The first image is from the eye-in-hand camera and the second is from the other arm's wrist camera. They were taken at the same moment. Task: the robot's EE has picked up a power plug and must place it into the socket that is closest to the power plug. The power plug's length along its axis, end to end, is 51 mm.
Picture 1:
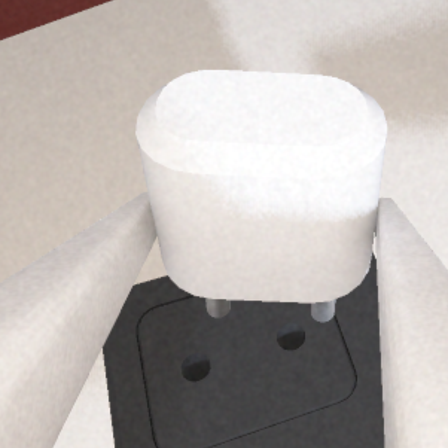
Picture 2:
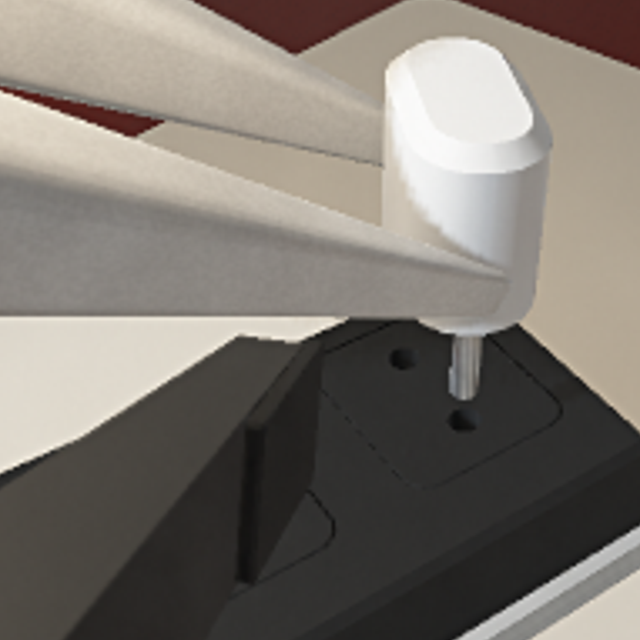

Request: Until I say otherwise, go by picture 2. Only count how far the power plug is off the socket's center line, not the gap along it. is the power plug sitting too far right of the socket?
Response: yes
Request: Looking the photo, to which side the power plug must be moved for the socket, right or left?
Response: Left
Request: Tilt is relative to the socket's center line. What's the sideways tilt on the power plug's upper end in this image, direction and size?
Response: Right, 5°
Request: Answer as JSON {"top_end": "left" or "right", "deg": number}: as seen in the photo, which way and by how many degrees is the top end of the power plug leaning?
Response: {"top_end": "right", "deg": 5}
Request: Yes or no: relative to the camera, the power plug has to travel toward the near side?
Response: No
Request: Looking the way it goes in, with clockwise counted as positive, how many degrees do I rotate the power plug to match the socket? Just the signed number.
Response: -20
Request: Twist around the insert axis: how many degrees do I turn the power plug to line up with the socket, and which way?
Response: 20°, counterclockwise
